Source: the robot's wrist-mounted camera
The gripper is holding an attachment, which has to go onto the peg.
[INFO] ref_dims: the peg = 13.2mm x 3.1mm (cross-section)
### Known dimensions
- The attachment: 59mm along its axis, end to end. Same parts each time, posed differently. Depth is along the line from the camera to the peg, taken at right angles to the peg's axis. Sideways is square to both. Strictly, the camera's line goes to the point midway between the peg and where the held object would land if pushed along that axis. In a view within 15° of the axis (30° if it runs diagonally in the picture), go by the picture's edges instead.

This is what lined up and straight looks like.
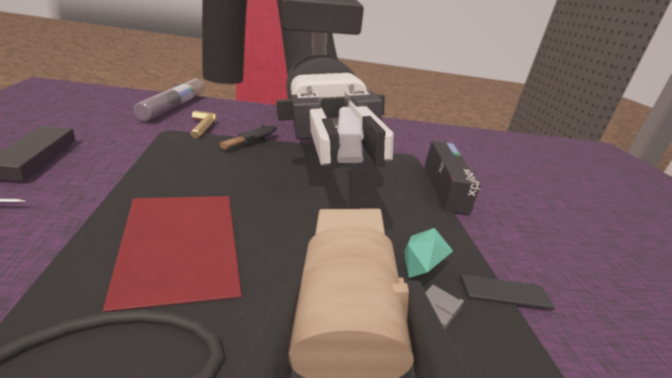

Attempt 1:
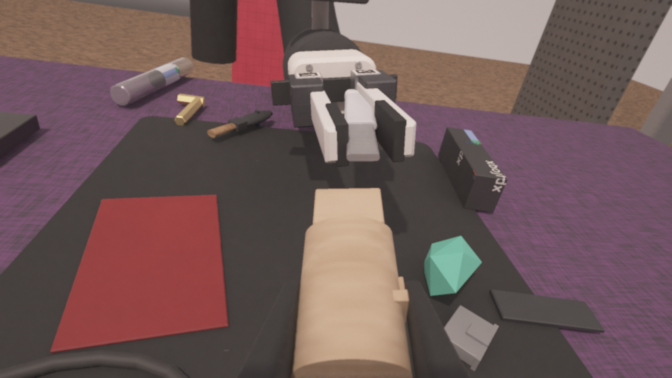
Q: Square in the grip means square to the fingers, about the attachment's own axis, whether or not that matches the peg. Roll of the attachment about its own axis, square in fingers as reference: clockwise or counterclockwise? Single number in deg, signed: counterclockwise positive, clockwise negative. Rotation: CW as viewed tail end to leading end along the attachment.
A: 0

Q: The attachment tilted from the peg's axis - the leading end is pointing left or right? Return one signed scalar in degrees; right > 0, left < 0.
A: 0

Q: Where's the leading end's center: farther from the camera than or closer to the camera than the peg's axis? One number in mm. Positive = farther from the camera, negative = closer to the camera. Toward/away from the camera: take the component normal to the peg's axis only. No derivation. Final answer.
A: 4.2

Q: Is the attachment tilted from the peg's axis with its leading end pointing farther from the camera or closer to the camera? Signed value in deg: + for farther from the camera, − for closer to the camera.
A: -12

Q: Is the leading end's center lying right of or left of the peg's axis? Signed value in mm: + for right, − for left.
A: -6.2

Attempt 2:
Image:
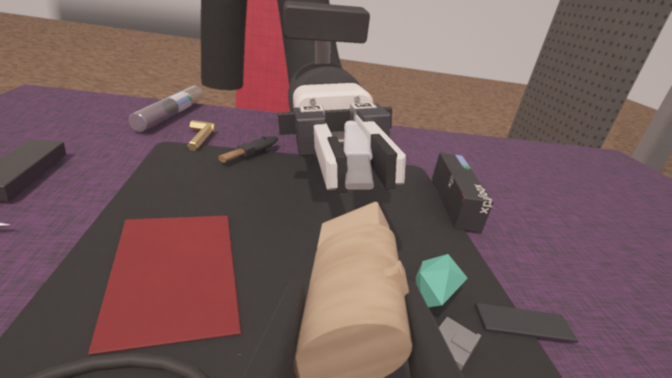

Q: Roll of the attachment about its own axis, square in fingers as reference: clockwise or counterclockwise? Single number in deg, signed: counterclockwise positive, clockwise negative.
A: 25

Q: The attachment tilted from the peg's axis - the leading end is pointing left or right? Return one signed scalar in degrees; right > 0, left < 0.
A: 2

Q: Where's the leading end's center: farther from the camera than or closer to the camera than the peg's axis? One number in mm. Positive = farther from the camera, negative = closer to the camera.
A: -4.9

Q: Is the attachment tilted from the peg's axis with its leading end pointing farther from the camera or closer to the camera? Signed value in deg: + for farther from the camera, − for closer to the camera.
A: 2

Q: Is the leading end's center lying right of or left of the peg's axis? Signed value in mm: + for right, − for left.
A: -2.3

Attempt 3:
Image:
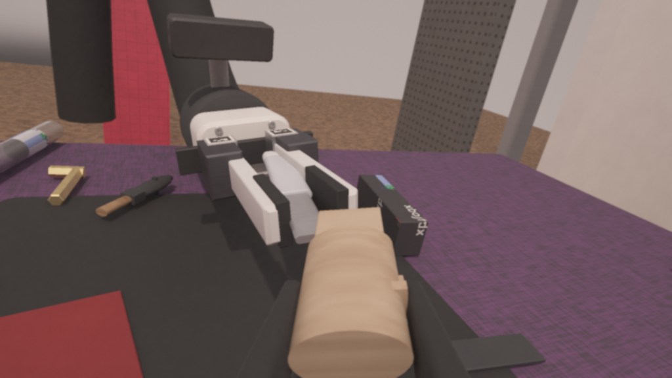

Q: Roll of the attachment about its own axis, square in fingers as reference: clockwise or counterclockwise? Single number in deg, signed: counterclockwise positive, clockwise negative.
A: 4

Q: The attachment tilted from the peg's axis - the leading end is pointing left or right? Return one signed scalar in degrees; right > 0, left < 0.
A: 17

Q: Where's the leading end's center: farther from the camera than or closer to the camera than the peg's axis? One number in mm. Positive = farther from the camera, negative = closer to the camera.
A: -0.5

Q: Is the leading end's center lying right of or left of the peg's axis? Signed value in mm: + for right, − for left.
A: 13.9

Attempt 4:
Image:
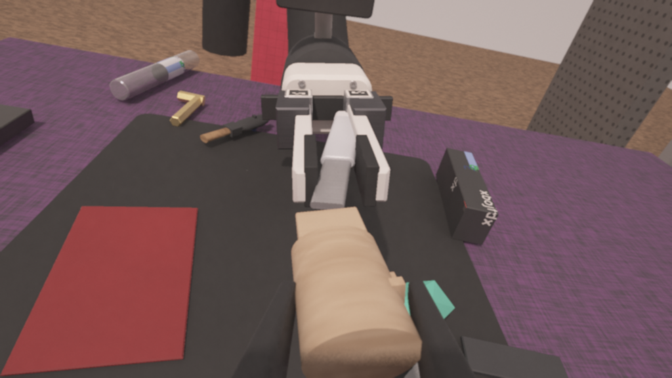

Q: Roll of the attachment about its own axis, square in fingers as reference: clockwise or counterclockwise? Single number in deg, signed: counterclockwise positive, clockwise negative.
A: 0

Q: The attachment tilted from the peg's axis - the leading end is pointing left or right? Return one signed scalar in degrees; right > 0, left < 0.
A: -13

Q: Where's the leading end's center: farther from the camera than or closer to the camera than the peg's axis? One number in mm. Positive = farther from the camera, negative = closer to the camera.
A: -1.4

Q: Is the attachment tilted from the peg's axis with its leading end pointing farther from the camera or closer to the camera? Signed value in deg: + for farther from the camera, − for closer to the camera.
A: 8

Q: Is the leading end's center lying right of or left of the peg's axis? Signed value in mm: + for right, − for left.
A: 1.4

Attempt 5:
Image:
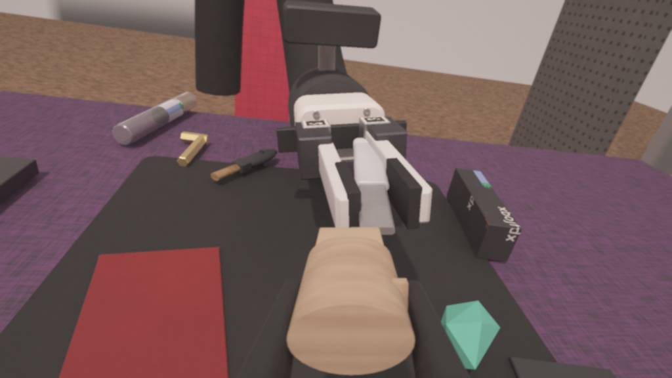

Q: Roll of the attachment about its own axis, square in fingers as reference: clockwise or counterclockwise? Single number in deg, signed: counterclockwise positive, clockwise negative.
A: 0

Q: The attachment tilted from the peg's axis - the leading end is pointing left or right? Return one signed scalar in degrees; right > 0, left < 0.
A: -1

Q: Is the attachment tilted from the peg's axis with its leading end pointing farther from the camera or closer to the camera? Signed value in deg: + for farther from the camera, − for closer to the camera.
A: 12

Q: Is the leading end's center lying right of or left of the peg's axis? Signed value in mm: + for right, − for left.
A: -10.5
